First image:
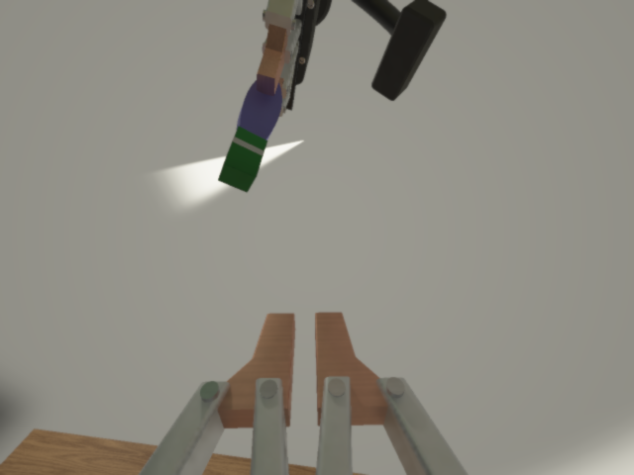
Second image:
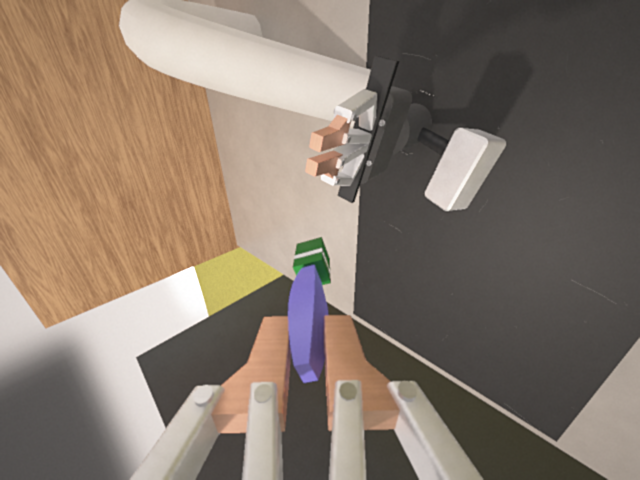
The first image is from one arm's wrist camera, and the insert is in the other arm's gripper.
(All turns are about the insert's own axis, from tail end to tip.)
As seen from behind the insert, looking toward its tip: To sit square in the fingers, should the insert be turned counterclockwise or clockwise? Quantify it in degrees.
clockwise, 18°
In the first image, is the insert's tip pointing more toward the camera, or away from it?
toward
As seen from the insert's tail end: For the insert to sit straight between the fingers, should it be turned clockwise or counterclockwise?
clockwise
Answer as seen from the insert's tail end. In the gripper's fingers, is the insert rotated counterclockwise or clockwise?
counterclockwise
